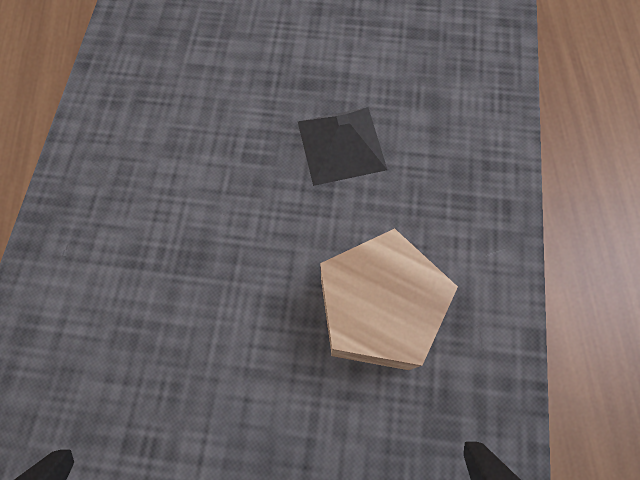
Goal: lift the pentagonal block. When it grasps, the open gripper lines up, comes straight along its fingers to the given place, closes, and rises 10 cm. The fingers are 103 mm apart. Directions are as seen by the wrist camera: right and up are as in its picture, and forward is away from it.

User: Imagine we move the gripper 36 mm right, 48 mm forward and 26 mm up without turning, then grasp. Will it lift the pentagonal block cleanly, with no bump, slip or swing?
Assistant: Yes
